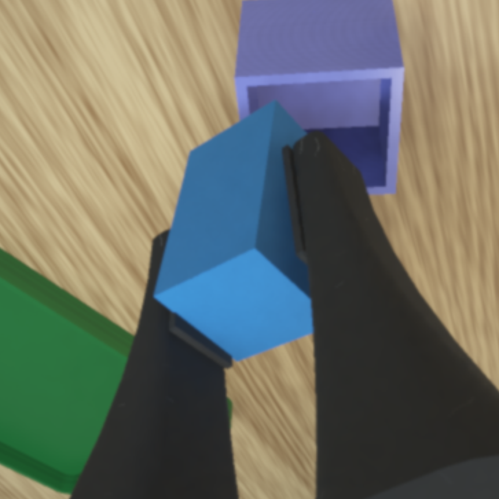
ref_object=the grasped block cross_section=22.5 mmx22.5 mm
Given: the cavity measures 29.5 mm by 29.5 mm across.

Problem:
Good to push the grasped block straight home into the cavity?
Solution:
Not yet. Tilt the grasped block's rear end 4° to the right, pivoting on its tip. Roll it 34° clockwise, as seen from its rear end. Shift the grasped block 0.011 m to the right and 0.003 m away from the viewer. Then slide it straight in.
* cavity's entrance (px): (319, 139)
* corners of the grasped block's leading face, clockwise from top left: (189, 151), (275, 99), (342, 172), (257, 216)
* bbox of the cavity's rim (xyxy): [246, 77, 391, 191]
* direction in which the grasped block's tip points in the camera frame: [0.13, -0.73, 0.67]
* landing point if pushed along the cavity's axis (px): (267, 126)
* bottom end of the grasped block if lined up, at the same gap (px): (320, 174)
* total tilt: 4°
